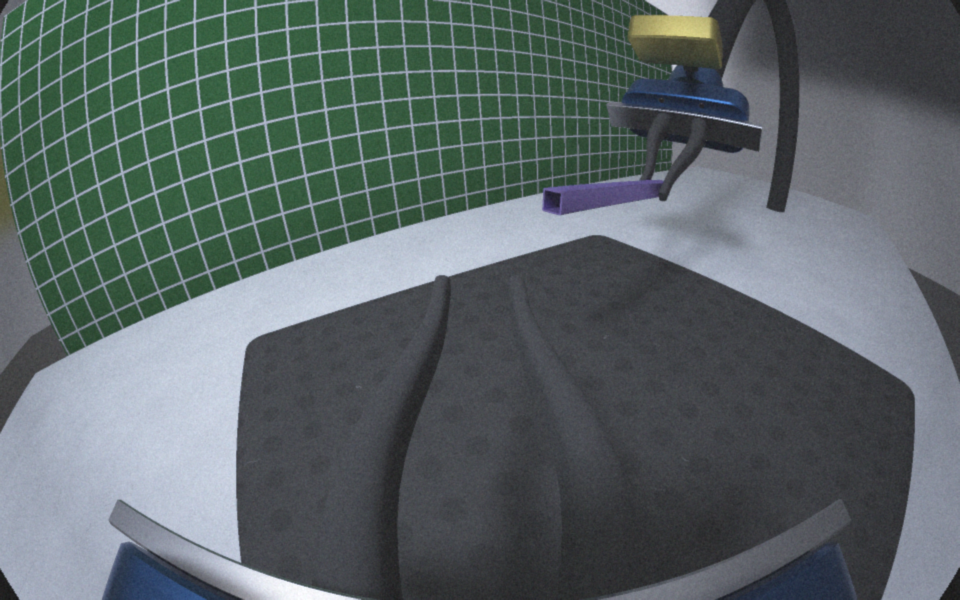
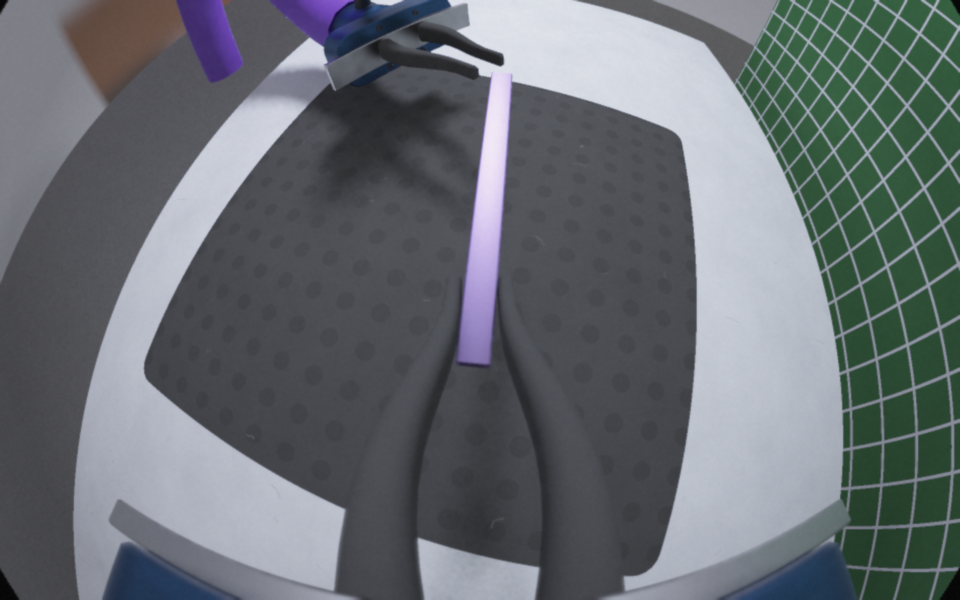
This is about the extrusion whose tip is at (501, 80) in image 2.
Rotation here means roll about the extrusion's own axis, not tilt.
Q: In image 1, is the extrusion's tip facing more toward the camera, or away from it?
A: toward
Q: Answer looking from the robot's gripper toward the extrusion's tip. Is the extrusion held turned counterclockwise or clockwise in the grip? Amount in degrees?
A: 0°
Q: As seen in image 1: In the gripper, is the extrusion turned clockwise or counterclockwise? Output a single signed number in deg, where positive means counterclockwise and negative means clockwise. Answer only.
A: 0
